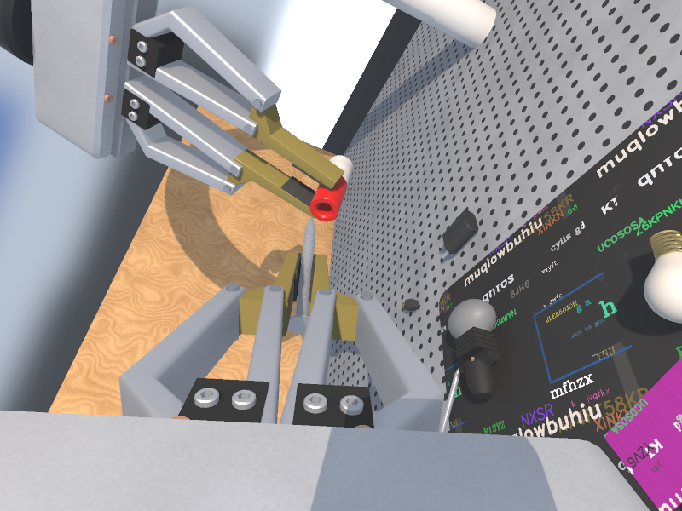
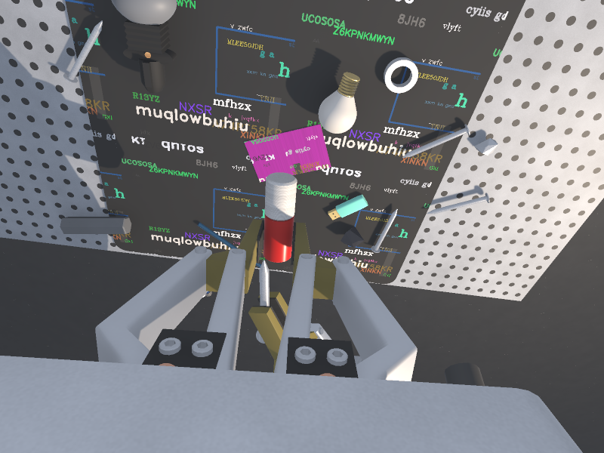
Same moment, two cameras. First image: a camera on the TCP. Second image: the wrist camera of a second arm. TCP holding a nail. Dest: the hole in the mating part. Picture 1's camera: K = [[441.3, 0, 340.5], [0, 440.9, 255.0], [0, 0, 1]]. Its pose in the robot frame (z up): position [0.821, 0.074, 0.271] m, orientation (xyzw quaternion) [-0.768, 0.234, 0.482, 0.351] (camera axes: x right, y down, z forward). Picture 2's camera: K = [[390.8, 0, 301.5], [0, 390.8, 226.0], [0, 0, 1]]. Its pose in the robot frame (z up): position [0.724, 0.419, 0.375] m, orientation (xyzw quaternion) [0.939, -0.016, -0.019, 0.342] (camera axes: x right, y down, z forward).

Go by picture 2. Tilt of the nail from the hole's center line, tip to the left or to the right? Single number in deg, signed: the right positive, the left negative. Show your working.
Tip at (264, 260)
30 mm back along its center line: (264, 295)
If it were straight, that would be at (262, 302)
The difference has a component of 1.8 px to the right
At about 1.69 px/mm, that's 1.8 / 1.69 = 1.1 mm
Its tail end leans asin(1.1 / 30) = 2° that way, so its tip points to the left
=> -2
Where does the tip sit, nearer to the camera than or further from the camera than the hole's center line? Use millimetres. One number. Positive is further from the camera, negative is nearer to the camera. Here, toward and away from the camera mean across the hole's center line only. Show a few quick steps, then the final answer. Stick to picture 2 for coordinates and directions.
Picture 2: tip at (264, 260), hole at (277, 254)
Picture 1: tip at (311, 217), hole at (324, 210)
Let g be the gap along the axis, d the offset away from picture 2's camera, and s the offset to the right in picture 2
s ≈ -7.2 mm
In picture 2 it looks 3.3 mm out along the axis: 0.83 g - 0.56 d - 0.01 s = 3.3
In picture 1 it looks -4.8 mm across the axis (right is positive): 0.98 d + 0.18 s = -4.8
Solving: g = 1.5 mm, d = -3.6 mm
=> -3.6
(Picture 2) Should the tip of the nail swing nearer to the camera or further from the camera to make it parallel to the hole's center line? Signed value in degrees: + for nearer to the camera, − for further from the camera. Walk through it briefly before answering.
Tip at (264, 260)
30 mm back along its center line: (264, 295)
If it were straight, that would be at (262, 302)
The difference has a component of 6.1 px further from the camera
At about 1.11 px/mm, that's 6.1 / 1.11 = 5.5 mm
Its tail end leans asin(5.5 / 30) = 11° that way, so its tip points nearer to the camera
=> -11
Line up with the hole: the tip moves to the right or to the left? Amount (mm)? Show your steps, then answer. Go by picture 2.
Tip at (264, 260), hole at (277, 254)
Gap along the axis ≈ 1.5 mm
Pushed straight in, it lands at (264, 258)
Its miss has a component of 13.0 px to the left
Scale that way ≈ 1.82 px/mm
Offset = 13.0 / 1.82 = 7.1 mm
=> 7.1 mm right
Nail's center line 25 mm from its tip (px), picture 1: (308, 250)
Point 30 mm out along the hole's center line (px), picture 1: (310, 246)
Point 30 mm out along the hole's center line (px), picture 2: (274, 296)
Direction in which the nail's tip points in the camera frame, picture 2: [0.05, -0.76, -0.64]
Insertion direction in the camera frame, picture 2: [0.08, -0.87, -0.49]
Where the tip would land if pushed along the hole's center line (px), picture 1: (312, 215)
